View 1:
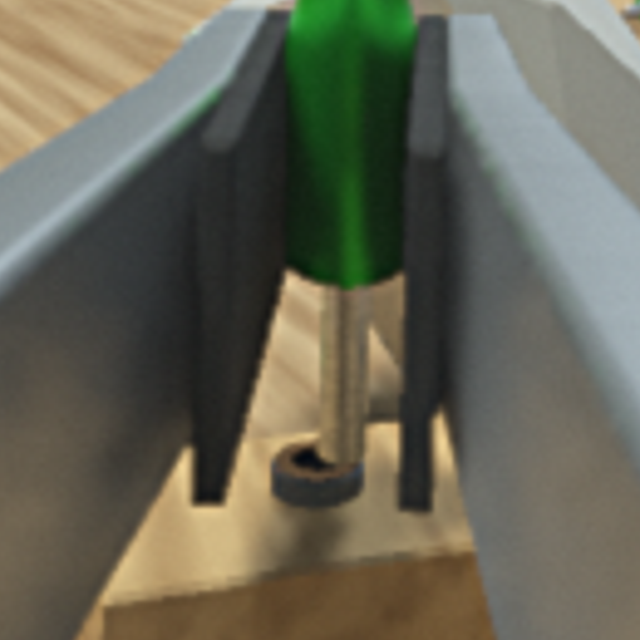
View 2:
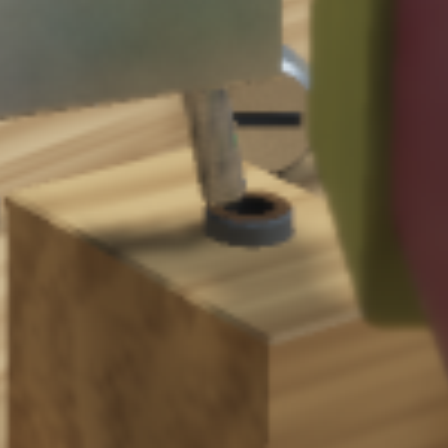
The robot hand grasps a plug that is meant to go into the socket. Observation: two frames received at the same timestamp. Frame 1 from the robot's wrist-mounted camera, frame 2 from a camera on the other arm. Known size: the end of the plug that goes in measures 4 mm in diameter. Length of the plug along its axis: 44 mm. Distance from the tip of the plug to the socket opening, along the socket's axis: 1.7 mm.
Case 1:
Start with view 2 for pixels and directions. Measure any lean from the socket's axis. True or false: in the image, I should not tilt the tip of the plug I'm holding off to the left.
False
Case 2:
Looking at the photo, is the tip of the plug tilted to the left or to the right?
To the right.
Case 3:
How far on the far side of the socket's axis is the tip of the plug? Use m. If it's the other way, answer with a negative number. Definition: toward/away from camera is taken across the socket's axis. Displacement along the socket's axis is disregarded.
-0.0030
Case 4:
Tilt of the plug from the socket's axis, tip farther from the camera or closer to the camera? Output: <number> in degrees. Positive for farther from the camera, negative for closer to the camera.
+4.0
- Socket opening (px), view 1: [317, 459]
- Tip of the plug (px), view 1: [342, 455]
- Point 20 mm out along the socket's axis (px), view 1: [325, 219]
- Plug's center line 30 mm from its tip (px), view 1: [350, 114]
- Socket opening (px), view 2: [249, 205]
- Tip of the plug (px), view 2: [225, 199]
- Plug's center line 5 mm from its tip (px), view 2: [214, 146]
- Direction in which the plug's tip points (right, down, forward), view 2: [0.20, 0.94, 0.26]
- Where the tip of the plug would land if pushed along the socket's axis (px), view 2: [224, 218]
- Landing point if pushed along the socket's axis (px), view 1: [341, 476]
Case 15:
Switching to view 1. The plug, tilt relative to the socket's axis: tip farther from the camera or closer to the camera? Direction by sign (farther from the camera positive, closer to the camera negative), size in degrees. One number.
+11.5
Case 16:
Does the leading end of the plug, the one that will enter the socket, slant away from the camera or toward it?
away
